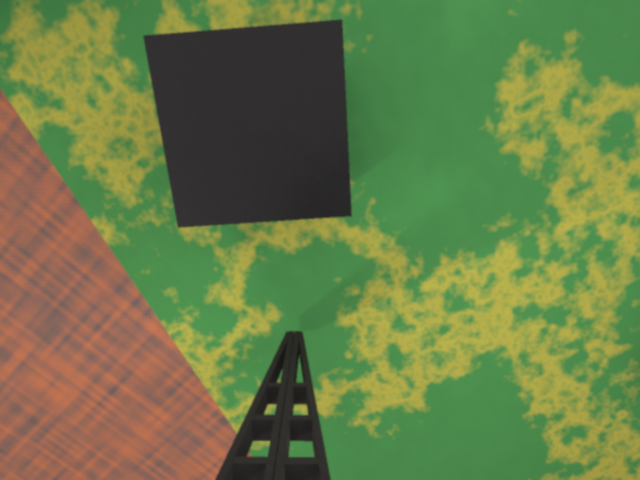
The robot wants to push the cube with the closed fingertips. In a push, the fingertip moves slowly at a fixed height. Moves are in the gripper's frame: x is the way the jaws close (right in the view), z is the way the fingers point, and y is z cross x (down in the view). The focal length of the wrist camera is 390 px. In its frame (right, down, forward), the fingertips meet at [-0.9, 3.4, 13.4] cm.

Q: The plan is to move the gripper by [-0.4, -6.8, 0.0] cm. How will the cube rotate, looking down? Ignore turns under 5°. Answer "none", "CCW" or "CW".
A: none

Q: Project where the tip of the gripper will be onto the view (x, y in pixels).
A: [274, 132]

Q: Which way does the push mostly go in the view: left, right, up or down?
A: up
